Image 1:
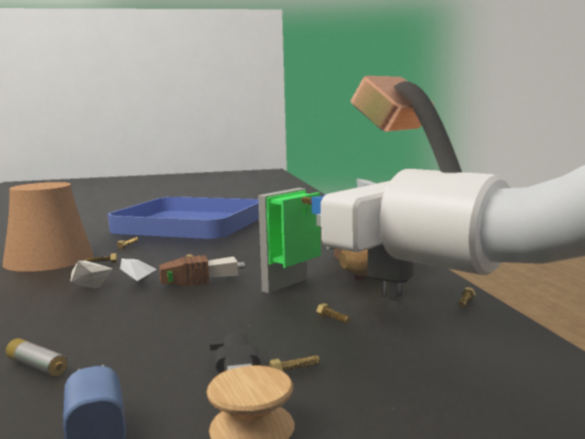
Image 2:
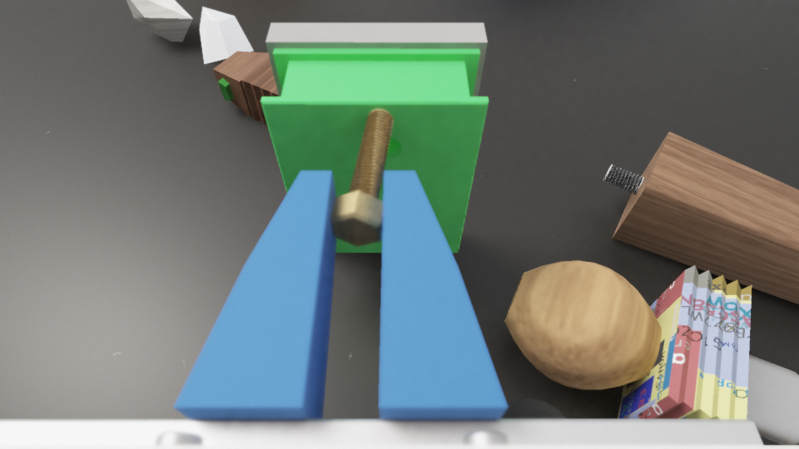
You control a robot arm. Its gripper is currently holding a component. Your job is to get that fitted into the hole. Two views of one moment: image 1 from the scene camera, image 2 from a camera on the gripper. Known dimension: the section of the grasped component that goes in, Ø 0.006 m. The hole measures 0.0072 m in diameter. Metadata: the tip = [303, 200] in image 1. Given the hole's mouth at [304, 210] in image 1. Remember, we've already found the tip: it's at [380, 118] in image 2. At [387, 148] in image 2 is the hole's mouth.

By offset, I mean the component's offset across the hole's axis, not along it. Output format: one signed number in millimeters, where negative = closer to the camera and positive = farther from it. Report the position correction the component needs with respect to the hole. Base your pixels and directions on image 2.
10.0
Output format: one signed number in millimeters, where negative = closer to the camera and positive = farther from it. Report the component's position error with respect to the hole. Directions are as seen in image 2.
-10.0
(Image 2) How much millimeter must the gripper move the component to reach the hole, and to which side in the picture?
1.6 mm to the right
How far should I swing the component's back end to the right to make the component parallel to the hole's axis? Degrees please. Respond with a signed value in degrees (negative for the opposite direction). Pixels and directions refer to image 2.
+7.4
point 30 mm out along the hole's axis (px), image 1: [330, 214]
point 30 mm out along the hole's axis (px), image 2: [385, 252]
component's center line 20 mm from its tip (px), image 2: [365, 185]
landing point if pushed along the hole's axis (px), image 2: [380, 116]
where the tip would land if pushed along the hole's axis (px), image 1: [303, 200]
